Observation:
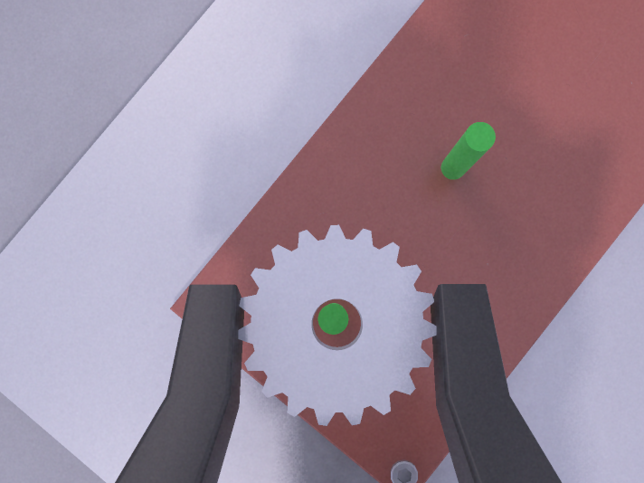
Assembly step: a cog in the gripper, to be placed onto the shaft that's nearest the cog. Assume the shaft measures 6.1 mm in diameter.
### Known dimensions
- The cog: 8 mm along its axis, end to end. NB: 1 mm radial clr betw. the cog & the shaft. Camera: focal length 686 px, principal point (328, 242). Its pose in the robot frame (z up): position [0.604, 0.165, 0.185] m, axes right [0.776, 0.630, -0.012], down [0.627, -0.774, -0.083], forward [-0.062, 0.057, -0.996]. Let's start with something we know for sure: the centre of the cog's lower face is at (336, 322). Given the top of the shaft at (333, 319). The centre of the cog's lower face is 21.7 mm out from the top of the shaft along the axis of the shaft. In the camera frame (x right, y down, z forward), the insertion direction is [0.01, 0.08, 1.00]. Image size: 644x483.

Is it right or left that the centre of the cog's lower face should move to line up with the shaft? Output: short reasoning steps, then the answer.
Leading end at (336, 322), shaft at (333, 319)
Gap along the axis ≈ 21.7 mm
Pushed straight on, it lands at (336, 319)
Its miss has a component of 3.7 px right
Scale that way ≈ 5.0 px/mm
Offset = 3.7 / 5.0 = 0.7 mm
Answer: left

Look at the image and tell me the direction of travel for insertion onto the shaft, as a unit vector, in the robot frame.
[0.00, 0.00, -1.00]

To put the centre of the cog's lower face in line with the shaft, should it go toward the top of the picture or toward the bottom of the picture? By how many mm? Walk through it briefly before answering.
Leading end at (336, 322), shaft at (333, 319)
Gap along the axis ≈ 21.7 mm
Pushed straight on, it lands at (336, 319)
Its miss has a component of 0.1 px toward the bottom of the picture
Scale that way ≈ 5.03 px/mm
Offset = 0.1 / 5.03 = 0.0 mm
Answer: 0.0 mm

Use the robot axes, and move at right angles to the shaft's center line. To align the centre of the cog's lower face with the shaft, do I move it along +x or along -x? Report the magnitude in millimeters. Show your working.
Move right ≈ -0.7 mm, along [0.78, 0.63, 0.00]
Move toward the bottom of the picture ≈ 0.0 mm, along [0.63, -0.78, 0.00]
x: -0.7 × 0.78 + 0.0 × 0.63 = -0.5 mm
Answer: -x, 0.5 mm

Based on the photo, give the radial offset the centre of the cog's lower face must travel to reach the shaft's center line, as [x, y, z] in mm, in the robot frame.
[-0.6, -0.4, 0.0]

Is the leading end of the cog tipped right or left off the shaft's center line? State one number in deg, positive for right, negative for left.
0
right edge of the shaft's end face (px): (348, 319)
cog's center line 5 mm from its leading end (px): (337, 323)
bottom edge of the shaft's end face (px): (333, 334)
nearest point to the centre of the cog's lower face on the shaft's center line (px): (332, 322)
